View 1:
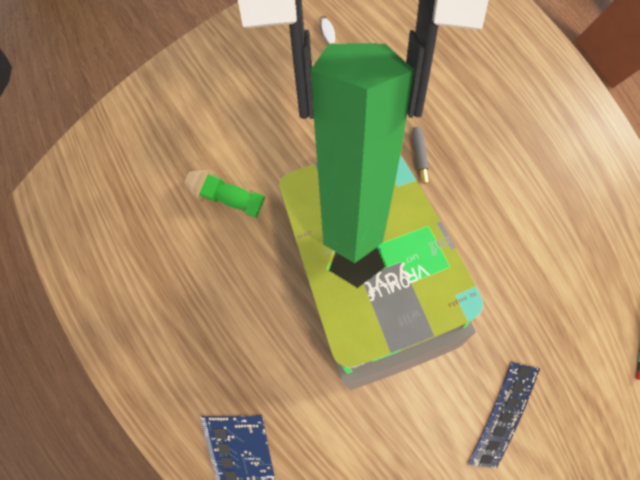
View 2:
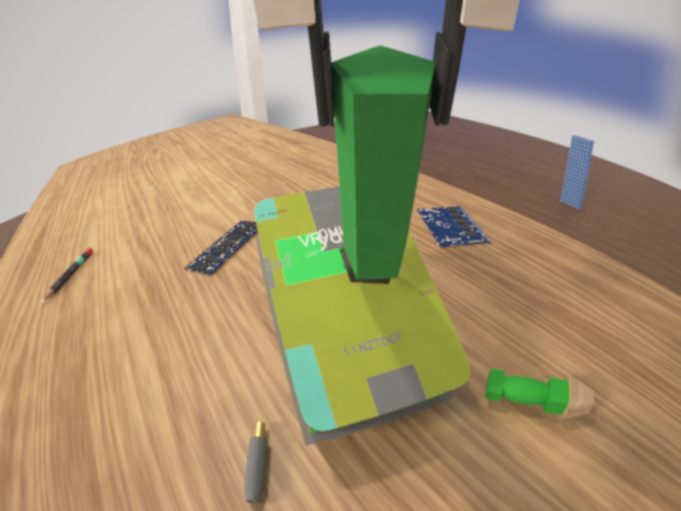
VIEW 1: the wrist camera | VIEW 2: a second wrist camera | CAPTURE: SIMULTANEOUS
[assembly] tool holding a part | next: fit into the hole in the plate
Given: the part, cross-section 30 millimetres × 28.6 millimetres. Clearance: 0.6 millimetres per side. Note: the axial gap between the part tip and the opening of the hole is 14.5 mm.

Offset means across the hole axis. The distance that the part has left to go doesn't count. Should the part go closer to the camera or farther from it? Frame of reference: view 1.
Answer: Closer
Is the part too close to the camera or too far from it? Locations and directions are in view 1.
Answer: Too far
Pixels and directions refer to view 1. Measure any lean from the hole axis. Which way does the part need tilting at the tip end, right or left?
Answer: Right
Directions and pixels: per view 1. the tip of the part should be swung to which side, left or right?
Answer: right
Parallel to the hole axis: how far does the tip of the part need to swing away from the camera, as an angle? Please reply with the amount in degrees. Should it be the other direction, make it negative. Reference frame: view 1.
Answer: 1
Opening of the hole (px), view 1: x=356, y=259
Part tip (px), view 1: x=352, y=235
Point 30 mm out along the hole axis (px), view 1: x=351, y=230
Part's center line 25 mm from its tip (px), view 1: x=354, y=205
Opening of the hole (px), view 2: x=370, y=260
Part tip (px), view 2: x=375, y=254
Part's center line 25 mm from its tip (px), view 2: x=377, y=223
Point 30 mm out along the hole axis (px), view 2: x=379, y=224
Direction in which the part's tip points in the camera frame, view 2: [0.05, 0.52, 0.85]
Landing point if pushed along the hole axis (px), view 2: x=371, y=270
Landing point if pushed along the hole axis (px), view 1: x=354, y=248
